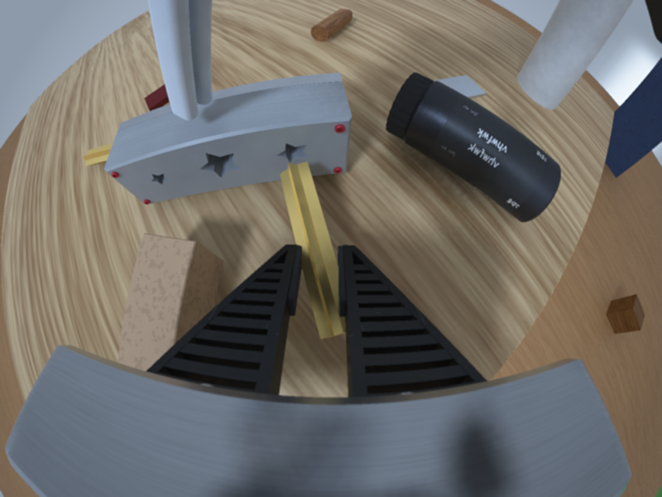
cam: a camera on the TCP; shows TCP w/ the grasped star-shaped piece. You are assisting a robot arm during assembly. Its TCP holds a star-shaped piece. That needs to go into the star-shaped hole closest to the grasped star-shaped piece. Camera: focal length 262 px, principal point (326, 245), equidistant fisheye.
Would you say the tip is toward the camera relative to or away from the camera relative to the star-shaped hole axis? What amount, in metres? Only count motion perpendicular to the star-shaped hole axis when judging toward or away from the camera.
away, 0.0037 m
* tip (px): (295, 169)
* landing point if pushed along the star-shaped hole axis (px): (294, 157)
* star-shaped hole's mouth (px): (293, 153)
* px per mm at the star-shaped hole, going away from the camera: 1.2
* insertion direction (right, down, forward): [-0.12, -0.94, 0.31]
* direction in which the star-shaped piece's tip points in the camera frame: [-0.26, -0.91, 0.31]
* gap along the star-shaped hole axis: 0.0076 m
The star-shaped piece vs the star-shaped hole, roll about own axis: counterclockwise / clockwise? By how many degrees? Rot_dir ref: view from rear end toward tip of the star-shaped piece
0°
